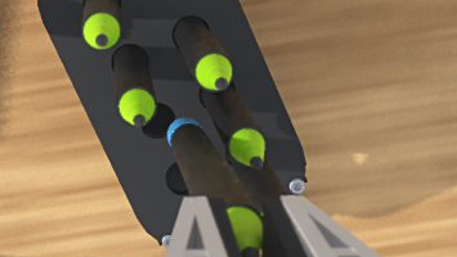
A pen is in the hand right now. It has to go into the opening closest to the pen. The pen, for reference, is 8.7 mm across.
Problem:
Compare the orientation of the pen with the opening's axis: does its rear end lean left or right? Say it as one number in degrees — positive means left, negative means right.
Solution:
0
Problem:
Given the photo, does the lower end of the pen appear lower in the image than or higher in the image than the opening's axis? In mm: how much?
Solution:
higher, 1.7 mm
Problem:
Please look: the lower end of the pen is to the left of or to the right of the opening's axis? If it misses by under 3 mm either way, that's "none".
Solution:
right
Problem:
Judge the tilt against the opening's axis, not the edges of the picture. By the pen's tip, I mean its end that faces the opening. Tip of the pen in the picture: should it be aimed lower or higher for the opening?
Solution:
higher
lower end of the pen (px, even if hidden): (184, 134)
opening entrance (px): (157, 120)
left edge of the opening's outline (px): (138, 120)
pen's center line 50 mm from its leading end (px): (204, 171)
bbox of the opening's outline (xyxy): [138, 102, 176, 139]
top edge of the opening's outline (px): (157, 102)
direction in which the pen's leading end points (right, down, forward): [0.01, -0.14, 0.99]
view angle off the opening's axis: 14°
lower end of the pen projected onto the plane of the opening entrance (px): (178, 114)
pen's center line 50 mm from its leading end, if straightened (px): (205, 195)
